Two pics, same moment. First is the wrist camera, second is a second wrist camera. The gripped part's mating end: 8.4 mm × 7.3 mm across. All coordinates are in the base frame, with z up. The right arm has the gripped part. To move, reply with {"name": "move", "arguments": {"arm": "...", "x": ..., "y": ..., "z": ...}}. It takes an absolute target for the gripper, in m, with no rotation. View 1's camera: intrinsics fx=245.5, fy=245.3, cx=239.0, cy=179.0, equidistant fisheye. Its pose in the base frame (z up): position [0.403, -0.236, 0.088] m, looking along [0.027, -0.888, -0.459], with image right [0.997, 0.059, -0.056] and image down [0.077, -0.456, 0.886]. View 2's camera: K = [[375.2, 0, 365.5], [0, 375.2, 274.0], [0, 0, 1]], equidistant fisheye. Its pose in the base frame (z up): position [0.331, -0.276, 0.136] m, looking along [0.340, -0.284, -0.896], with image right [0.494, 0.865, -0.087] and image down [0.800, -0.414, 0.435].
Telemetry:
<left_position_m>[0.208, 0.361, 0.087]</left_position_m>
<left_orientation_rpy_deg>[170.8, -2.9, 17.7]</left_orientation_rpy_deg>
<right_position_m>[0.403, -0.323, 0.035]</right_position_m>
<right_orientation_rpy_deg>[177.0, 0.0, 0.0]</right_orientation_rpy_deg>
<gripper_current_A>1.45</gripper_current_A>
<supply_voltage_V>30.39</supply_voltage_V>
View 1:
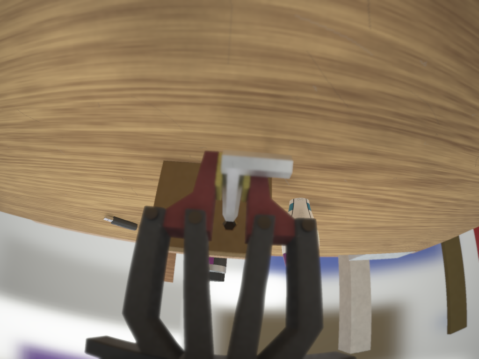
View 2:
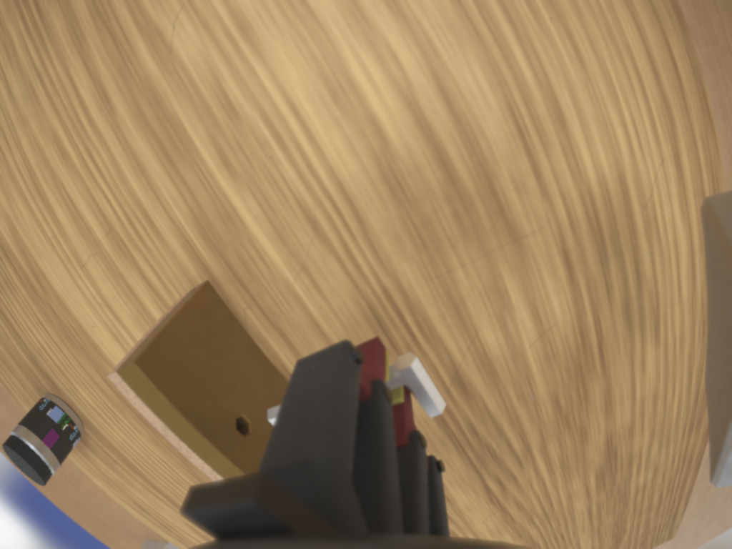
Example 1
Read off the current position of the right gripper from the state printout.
[0.403, -0.323, 0.035]

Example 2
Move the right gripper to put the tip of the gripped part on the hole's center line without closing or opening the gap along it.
{"name": "move", "arguments": {"arm": "right", "x": 0.403, "y": -0.323, "z": 0.035}}

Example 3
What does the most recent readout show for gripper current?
1.45 A
